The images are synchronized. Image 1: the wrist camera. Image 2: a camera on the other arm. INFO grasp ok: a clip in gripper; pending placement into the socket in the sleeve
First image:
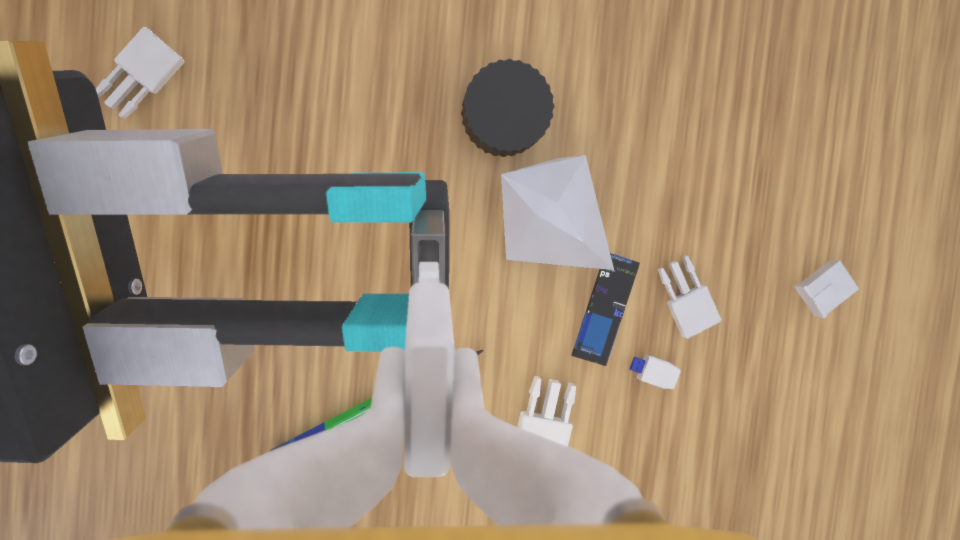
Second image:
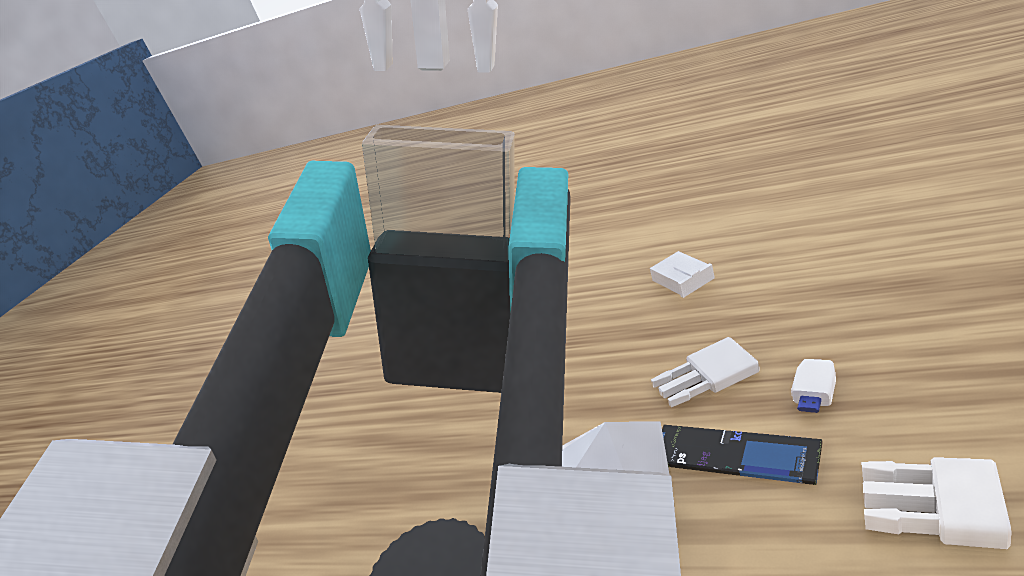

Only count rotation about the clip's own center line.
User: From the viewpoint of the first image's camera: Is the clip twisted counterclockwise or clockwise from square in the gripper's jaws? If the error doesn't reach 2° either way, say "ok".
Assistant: ok
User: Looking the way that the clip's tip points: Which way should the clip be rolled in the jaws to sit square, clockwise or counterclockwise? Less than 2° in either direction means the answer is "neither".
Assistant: neither
